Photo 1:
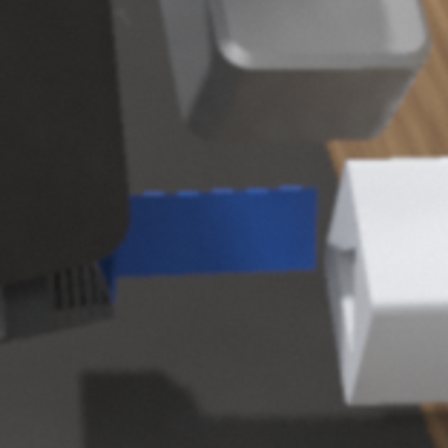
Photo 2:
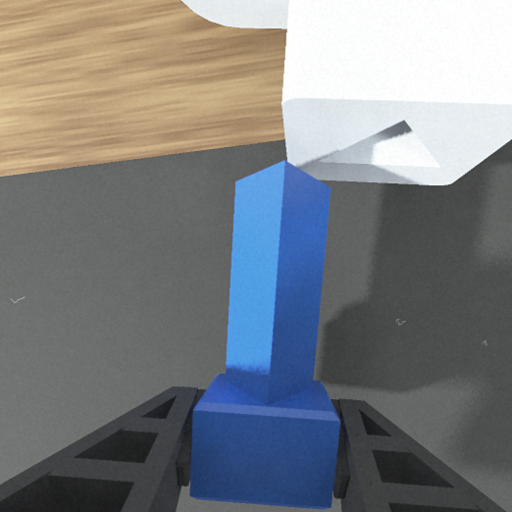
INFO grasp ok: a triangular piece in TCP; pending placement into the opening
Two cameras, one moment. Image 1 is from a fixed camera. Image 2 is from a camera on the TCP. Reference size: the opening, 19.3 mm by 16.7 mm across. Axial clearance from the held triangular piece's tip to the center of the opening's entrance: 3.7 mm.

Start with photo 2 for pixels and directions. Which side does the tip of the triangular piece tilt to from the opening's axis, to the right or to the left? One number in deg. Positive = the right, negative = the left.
0
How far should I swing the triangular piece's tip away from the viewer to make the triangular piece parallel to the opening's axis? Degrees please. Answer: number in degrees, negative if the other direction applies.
1
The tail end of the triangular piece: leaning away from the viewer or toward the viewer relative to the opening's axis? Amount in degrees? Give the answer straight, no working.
1° away
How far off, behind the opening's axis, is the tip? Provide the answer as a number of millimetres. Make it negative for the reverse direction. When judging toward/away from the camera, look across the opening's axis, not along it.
1.0
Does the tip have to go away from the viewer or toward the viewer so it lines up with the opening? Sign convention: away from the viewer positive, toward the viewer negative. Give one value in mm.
-1.0
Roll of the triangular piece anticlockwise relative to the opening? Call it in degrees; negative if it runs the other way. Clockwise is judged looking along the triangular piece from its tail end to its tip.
-4
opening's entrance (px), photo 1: (347, 283)
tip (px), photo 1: (311, 215)
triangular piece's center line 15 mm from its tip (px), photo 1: (223, 218)
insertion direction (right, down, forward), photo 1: [1.00, -0.02, 0.04]
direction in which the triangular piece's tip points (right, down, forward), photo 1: [1.00, -0.04, 0.02]
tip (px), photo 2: (283, 177)
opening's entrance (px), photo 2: (385, 152)
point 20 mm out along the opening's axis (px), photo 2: (370, 291)
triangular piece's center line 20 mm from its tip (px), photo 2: (274, 308)
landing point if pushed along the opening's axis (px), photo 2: (285, 152)
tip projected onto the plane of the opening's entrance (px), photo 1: (333, 214)
